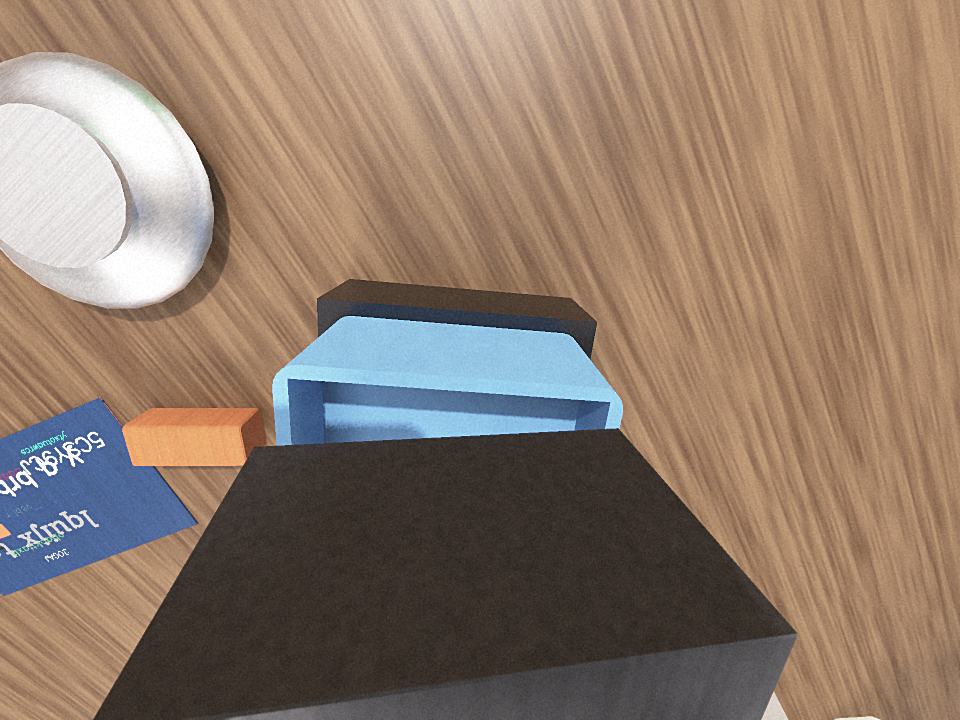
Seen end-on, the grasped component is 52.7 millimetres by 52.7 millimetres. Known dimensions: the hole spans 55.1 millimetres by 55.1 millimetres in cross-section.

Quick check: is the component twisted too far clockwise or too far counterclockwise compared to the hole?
counterclockwise
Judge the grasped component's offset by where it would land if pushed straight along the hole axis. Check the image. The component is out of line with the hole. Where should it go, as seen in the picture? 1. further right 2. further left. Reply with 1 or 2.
2
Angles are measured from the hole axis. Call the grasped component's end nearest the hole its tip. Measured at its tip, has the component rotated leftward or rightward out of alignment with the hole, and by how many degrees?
Leftward, 7.7°
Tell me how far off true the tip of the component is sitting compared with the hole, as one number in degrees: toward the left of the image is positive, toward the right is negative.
7.7°
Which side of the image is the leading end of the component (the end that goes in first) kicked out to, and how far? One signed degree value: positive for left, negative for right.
7.7°
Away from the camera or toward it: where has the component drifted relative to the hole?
Away from it
